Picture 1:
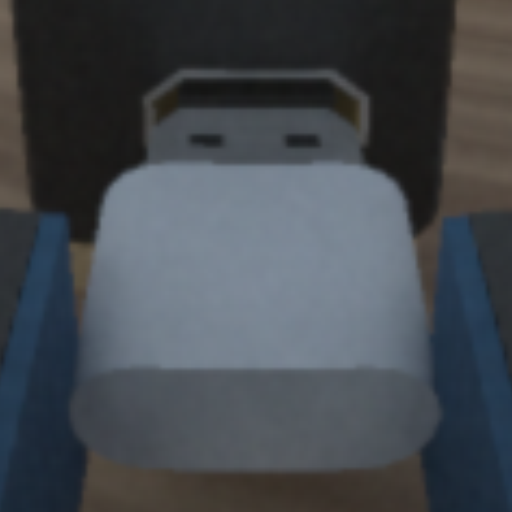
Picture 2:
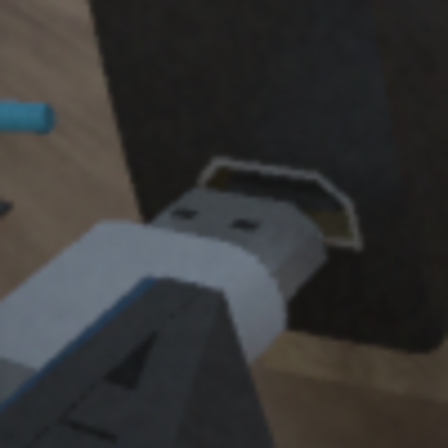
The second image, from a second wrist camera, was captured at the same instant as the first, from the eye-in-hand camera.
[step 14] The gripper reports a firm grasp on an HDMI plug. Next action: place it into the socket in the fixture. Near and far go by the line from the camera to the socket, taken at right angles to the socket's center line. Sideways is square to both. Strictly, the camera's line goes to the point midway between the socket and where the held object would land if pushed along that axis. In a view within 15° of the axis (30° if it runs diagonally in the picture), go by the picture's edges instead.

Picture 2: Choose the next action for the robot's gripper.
It's lined up and straight, so push it straight in.
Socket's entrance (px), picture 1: (256, 108)
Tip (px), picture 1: (254, 134)
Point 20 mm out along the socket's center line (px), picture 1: (256, 290)
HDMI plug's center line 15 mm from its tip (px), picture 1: (254, 272)
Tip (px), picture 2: (249, 219)
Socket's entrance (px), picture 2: (274, 201)
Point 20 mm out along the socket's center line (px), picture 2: (131, 331)
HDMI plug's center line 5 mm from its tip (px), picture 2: (216, 250)
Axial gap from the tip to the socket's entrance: 3.5 mm
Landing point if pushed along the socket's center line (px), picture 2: (272, 199)
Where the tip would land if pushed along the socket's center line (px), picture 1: (254, 107)
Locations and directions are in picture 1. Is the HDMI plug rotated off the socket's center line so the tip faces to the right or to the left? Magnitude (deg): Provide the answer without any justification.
0 deg
